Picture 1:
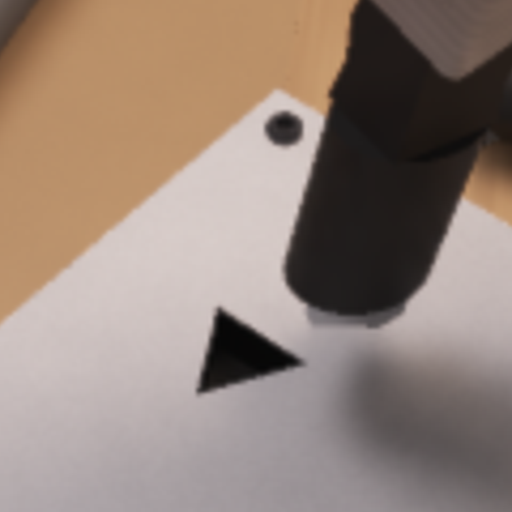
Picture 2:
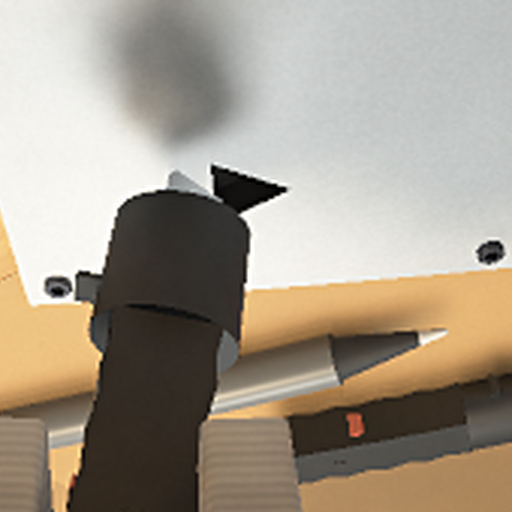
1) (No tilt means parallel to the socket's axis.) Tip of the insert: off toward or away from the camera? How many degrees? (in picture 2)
Away, 6.4°
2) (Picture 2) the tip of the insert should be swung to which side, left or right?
left
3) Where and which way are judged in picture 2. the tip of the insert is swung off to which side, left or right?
right
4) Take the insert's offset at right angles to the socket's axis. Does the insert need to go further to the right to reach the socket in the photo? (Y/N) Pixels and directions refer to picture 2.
Y
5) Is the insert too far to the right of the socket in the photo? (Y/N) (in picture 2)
N
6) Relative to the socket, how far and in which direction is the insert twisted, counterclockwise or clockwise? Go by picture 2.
It's twisted 12.6° clockwise.
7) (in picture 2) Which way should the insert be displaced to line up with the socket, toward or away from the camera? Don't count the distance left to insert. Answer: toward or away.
away
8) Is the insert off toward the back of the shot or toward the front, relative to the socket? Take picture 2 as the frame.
Toward the front
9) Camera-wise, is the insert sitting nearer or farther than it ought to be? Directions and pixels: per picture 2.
nearer
